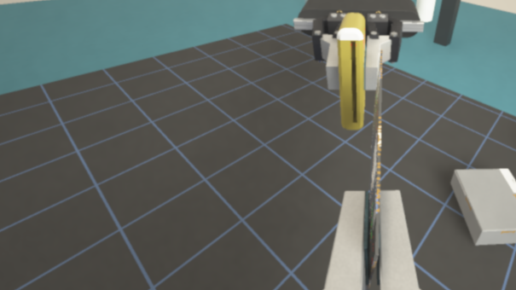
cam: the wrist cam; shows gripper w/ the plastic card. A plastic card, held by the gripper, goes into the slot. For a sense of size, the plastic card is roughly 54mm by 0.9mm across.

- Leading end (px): (376,89)
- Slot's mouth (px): (354,85)
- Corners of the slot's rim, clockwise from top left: (350,41), (355,41), (356,123), (352,123)
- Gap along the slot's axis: 15.0 mm
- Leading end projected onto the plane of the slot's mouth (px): (376,77)
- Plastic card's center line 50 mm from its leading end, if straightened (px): (377,154)
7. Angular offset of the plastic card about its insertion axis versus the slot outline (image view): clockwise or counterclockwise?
clockwise
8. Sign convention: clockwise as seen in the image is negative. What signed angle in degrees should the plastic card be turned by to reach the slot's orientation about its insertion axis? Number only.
3.4
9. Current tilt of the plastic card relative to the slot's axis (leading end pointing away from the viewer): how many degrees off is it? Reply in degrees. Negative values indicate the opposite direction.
-14.7
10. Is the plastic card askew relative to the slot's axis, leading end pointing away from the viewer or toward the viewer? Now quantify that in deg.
Toward, 14.7°
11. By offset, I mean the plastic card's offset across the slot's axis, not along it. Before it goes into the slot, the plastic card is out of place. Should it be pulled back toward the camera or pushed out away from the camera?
Pushed out
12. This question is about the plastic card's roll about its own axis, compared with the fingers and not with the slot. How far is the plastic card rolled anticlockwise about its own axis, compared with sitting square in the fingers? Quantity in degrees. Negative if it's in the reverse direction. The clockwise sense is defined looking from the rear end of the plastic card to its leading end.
-5.2
